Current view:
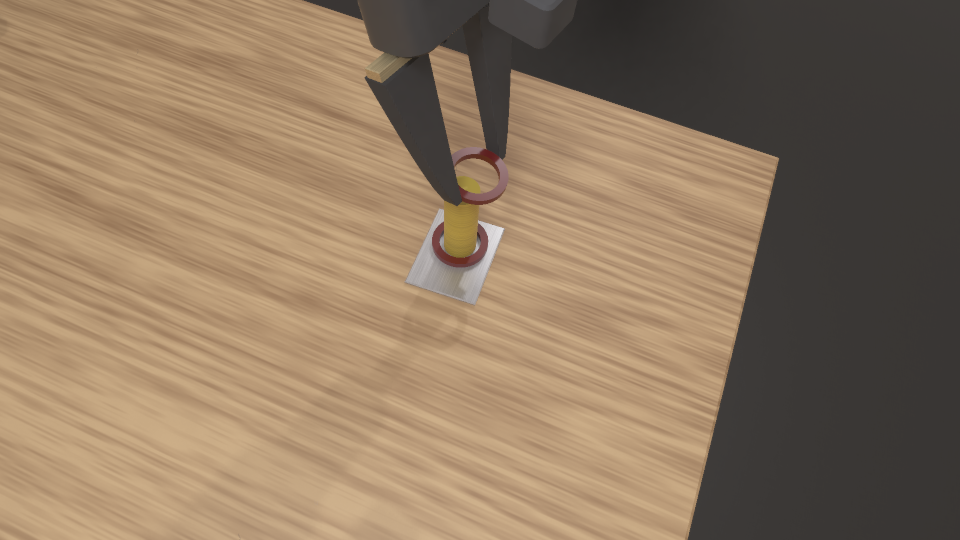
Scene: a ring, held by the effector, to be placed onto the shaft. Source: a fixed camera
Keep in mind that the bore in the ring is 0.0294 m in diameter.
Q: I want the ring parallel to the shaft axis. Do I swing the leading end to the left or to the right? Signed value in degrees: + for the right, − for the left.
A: 6
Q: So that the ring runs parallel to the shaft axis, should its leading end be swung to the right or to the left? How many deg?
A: 6° right
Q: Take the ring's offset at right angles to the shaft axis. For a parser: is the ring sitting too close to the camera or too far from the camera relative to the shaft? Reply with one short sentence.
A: It is too far from the camera.
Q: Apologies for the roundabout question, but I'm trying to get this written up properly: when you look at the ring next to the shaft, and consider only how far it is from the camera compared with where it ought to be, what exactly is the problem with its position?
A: It's too far from the camera
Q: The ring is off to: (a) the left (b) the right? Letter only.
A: b
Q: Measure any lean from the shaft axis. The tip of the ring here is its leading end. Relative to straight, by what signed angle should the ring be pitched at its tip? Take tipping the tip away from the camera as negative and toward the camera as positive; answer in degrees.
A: +4°
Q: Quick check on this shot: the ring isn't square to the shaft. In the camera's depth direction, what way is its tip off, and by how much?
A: Away from the camera, 4°
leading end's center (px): (475, 177)
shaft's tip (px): (462, 190)
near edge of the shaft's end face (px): (461, 204)
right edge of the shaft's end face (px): (480, 191)
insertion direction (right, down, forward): [-0.05, 0.52, 0.85]
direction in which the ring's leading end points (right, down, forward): [-0.15, 0.44, 0.88]
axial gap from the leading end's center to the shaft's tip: 10.4 mm
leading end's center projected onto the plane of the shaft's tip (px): (474, 188)
